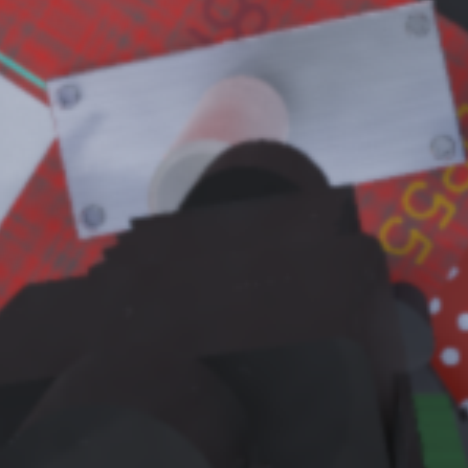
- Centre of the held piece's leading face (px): (265, 211)
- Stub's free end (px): (206, 203)
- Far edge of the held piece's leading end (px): (240, 279)
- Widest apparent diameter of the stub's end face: 103 px
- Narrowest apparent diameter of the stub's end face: 101 px
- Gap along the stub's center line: 4.9 mm
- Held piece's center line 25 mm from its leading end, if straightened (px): (251, 262)
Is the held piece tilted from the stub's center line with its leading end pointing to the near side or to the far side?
Near side
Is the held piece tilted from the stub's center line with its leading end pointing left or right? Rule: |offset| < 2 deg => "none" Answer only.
Right
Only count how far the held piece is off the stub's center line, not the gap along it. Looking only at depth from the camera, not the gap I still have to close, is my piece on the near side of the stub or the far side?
It's on the near side.
